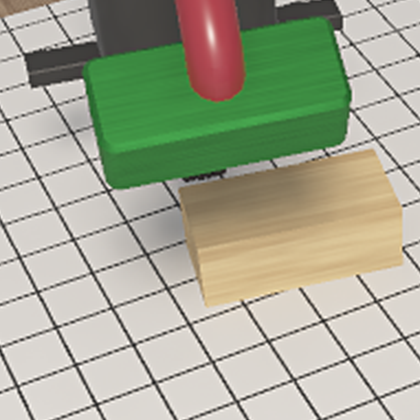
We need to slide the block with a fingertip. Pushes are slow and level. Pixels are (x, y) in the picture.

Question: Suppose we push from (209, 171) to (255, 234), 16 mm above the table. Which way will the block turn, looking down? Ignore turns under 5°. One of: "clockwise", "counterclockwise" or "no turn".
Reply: counterclockwise
